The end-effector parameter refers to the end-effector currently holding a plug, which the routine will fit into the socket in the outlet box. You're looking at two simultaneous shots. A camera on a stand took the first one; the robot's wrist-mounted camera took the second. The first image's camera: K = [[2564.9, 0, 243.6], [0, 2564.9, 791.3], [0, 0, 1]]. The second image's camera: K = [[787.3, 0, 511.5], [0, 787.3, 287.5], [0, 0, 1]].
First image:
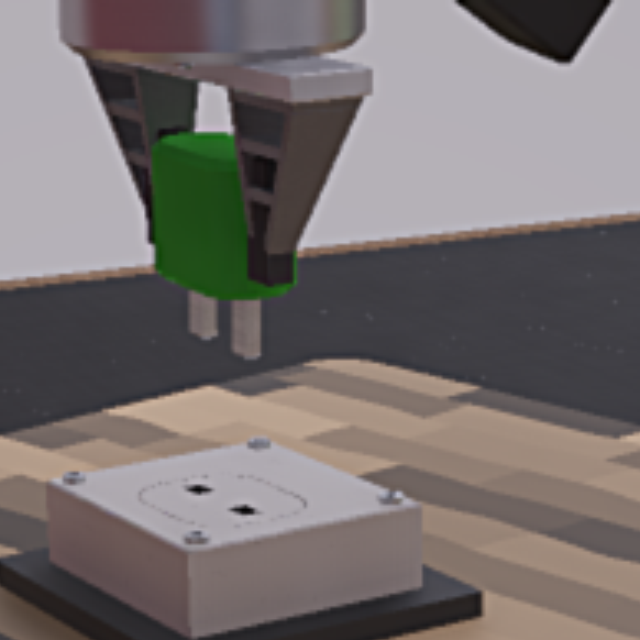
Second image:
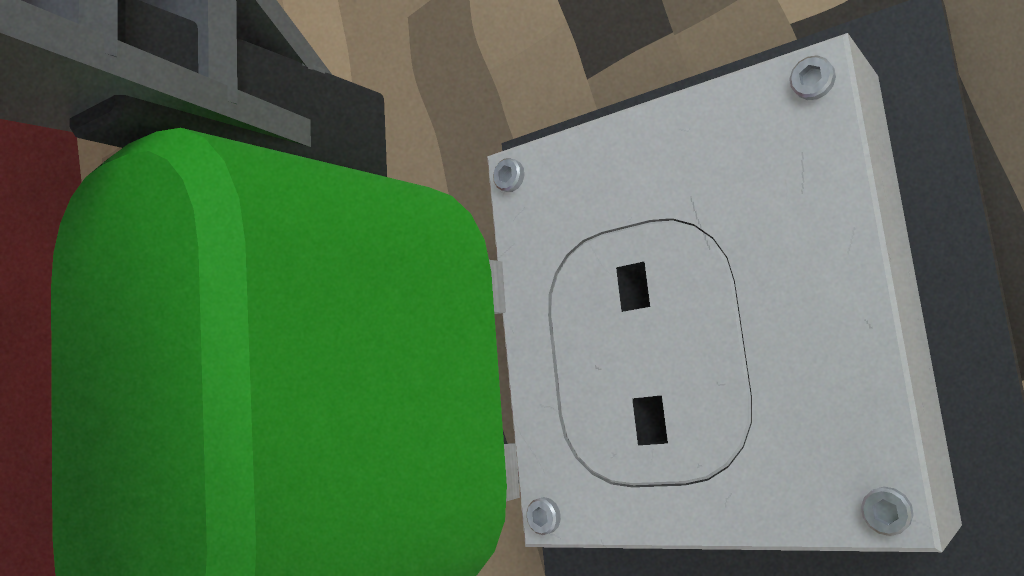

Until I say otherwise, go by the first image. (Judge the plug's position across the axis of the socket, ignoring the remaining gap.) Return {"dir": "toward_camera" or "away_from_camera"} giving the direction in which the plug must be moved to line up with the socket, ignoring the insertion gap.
{"dir": "away_from_camera"}
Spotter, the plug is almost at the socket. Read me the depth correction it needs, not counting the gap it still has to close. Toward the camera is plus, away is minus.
-3 mm
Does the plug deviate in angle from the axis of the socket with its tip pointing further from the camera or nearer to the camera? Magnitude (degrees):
Further, 1 degree
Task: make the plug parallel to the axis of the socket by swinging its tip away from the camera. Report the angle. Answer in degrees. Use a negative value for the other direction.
-1
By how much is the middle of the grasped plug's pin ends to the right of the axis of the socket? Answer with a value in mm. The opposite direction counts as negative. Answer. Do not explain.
2
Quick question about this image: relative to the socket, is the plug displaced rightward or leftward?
It's displaced rightward.
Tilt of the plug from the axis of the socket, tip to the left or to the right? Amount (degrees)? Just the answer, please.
Left, 1 degree
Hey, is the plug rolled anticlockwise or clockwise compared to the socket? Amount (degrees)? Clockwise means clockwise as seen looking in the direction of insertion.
Clockwise, 3 degrees
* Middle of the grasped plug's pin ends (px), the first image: [224, 345]
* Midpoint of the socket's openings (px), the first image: [221, 499]
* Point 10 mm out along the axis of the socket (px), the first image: [220, 460]
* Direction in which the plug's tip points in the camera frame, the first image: [0.00, 0.91, 0.41]
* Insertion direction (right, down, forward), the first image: [0.02, 0.92, 0.39]
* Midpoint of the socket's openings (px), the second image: [641, 352]
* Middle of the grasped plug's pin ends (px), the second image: [499, 378]
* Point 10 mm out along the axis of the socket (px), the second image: [611, 352]
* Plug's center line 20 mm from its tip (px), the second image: [383, 386]
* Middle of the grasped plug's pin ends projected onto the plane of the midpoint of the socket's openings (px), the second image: [644, 374]
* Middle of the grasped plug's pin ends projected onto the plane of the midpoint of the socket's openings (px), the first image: [229, 503]
